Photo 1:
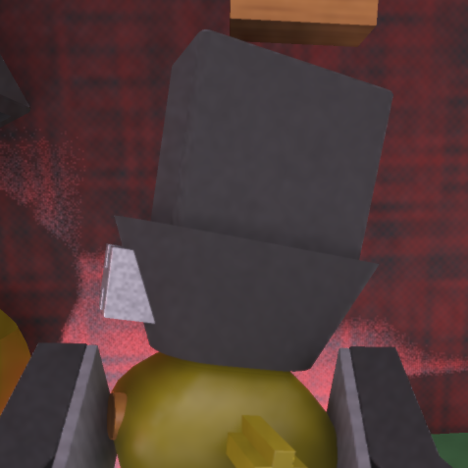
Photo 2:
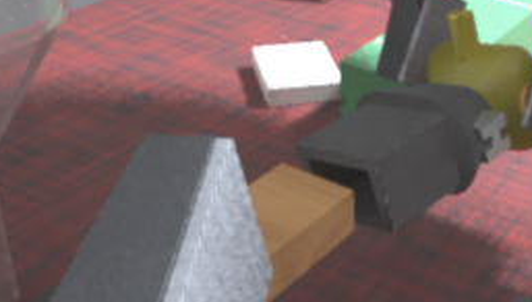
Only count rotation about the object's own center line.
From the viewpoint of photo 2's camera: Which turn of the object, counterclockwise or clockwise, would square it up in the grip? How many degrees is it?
Clockwise, 18.3 degrees
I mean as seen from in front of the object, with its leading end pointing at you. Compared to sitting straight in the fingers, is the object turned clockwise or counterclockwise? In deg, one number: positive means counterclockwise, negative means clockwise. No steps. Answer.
18.3
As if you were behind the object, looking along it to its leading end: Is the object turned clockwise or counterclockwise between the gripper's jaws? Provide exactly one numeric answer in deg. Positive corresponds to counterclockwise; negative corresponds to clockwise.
-18.3
